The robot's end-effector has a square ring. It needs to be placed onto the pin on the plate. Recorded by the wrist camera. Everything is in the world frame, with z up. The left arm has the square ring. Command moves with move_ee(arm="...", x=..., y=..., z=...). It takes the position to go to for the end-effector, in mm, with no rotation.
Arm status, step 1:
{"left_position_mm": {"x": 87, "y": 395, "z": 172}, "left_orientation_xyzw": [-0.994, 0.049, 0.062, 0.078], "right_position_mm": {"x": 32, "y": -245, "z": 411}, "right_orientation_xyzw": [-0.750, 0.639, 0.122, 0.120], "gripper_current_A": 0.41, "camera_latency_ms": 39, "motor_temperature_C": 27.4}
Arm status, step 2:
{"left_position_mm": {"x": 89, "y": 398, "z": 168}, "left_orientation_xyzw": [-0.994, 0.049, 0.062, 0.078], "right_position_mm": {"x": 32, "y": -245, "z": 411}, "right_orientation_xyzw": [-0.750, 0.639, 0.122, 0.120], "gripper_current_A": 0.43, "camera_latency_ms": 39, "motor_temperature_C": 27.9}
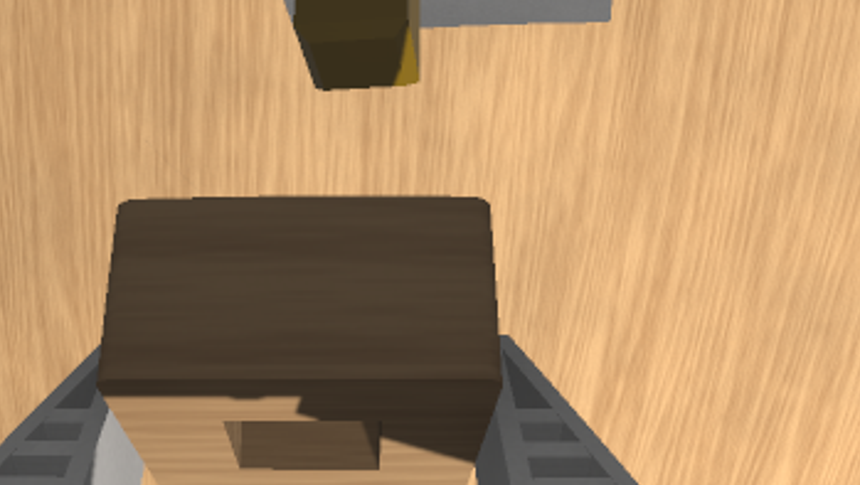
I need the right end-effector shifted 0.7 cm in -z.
move_ee(arm="right", x=32, y=-245, z=404)
